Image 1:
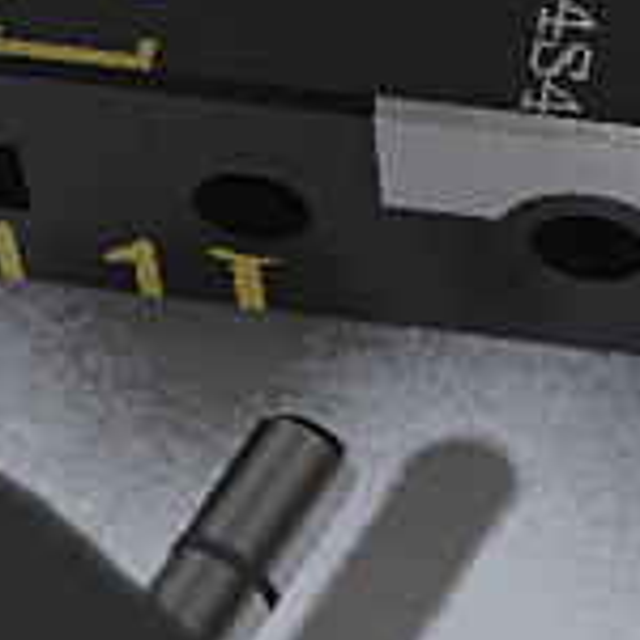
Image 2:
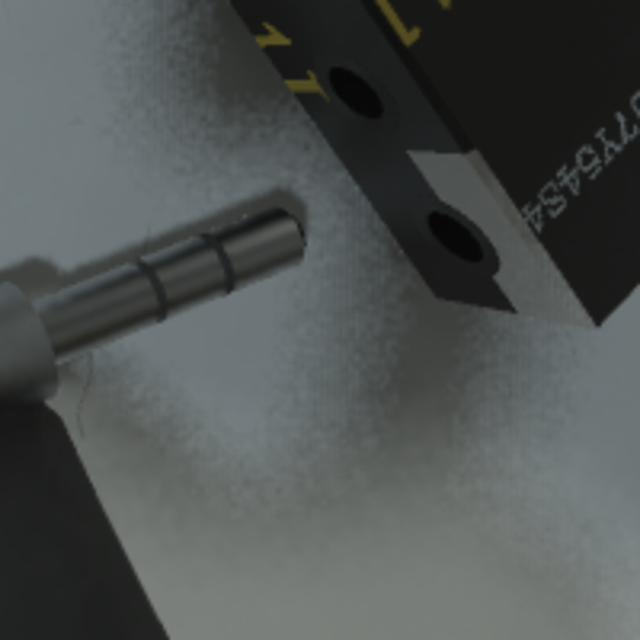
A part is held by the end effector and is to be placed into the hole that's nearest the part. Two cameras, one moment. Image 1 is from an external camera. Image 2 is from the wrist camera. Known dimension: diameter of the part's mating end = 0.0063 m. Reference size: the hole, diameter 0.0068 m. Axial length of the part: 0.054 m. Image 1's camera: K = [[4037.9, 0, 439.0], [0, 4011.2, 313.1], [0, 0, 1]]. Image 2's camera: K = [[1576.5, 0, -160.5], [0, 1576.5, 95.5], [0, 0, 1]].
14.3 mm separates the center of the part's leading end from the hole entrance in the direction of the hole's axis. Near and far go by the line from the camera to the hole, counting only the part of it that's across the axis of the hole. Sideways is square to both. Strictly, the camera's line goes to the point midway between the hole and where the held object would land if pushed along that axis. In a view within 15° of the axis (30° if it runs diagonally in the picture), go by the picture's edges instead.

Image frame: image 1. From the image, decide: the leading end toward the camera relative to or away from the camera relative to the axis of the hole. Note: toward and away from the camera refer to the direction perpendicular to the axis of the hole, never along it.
toward
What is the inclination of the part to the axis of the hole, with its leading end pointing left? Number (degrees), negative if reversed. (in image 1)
-20.2
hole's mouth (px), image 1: (252, 206)
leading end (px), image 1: (316, 441)
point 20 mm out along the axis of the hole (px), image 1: (180, 515)
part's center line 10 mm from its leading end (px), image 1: (218, 584)
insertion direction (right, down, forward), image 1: [0.17, -0.84, 0.51]
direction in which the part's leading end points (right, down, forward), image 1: [0.51, -0.75, 0.42]
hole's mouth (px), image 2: (355, 92)
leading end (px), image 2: (292, 232)
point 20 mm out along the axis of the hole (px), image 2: (219, 221)
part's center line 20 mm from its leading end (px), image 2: (118, 303)
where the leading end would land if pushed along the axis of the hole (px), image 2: (387, 141)
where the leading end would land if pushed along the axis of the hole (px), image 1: (364, 222)
